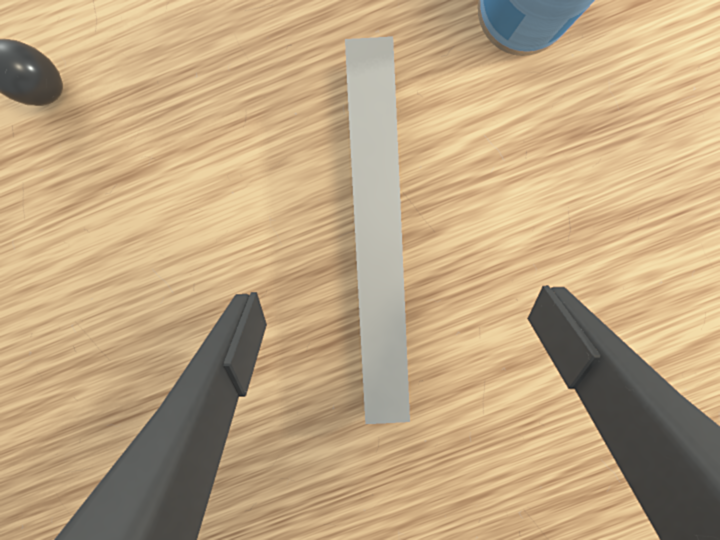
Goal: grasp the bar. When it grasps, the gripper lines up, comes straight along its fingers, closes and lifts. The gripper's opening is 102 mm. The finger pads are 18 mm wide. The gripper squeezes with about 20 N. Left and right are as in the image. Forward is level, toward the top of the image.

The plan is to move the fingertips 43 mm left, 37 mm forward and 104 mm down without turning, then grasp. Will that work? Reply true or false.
false

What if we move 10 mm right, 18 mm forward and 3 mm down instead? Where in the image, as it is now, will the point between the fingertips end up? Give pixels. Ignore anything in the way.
[423, 256]

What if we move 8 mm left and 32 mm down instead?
[373, 293]
